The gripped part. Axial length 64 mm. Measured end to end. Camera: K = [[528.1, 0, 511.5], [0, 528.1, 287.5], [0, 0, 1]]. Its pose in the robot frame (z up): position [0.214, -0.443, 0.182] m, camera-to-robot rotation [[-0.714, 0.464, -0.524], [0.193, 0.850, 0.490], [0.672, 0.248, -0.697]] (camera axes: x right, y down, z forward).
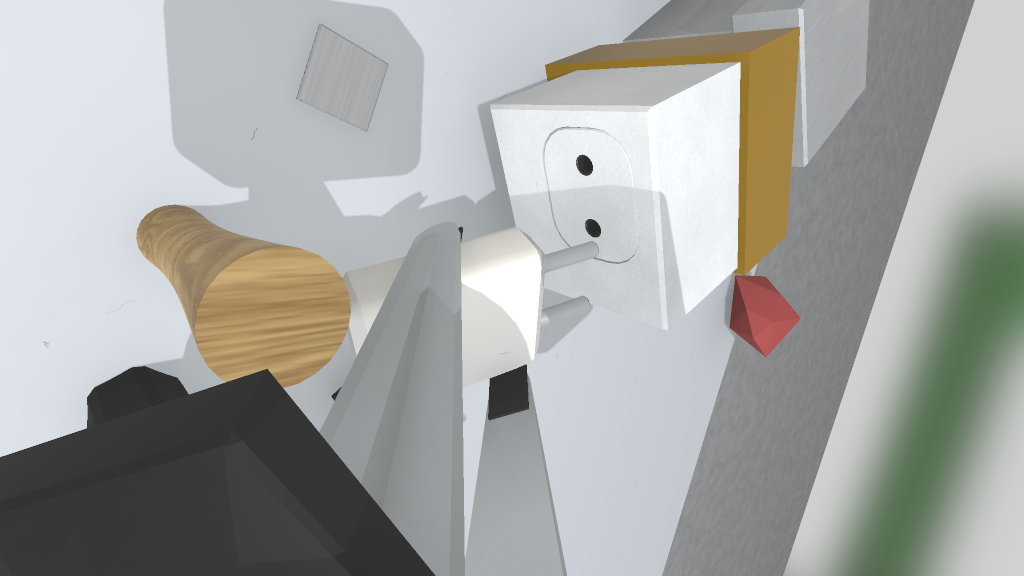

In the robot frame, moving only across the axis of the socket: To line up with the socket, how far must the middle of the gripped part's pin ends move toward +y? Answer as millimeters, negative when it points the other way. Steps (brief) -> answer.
Move toward the bottom of the picture ≈ -18.5 mm, along [-0.01, 0.82, 0.58]
Move away from the viewer ≈ -2.0 mm, along [0.00, 0.58, -0.82]
y: -18.5 × 0.82 + -2.0 × 0.58 = -16.3 mm
So: -16.3
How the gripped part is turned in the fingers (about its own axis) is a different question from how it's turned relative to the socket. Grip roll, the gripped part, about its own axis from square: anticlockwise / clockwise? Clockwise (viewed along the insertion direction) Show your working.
Across its tip, its midline runs from (586, 272) to (595, 281)
Square in the fingers, that would run from (586, 274) to (595, 279)
So it's rolled about 19° clockwise
So: clockwise
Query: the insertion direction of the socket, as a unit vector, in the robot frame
[-1.00, -0.01, 0.00]
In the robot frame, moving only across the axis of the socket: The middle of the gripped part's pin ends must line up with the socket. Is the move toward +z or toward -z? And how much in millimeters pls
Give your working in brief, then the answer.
Move toward the bottom of the picture ≈ -18.5 mm, along [-0.01, 0.82, 0.58]
Move away from the viewer ≈ -2.0 mm, along [0.00, 0.58, -0.82]
z: -18.5 × 0.58 + -2.0 × -0.82 = -9.1 mm
So: 9.1 mm -z
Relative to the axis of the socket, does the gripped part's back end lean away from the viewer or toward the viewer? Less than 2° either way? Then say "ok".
away
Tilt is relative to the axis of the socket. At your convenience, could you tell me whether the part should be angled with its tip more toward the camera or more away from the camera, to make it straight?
Away
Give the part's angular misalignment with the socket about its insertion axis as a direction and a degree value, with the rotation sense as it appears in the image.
clockwise 16 deg
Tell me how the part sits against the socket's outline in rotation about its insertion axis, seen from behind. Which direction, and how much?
Clockwise, 16 degrees
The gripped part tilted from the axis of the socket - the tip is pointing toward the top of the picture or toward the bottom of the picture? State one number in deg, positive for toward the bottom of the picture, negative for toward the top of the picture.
+15
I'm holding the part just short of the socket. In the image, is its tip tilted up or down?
Down
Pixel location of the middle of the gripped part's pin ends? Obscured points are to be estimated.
(590, 276)
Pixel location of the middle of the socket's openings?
(588, 197)
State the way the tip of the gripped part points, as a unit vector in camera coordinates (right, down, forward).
[0.89, -0.28, 0.35]
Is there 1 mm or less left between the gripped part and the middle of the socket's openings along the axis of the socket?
no
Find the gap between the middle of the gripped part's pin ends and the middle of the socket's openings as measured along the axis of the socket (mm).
13.4
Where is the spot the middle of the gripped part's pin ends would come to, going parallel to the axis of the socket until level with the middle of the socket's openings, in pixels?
(620, 255)
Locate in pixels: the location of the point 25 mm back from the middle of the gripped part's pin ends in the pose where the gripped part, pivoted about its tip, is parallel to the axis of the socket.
(526, 323)
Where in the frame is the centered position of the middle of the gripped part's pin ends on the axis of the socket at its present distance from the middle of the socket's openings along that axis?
(557, 216)
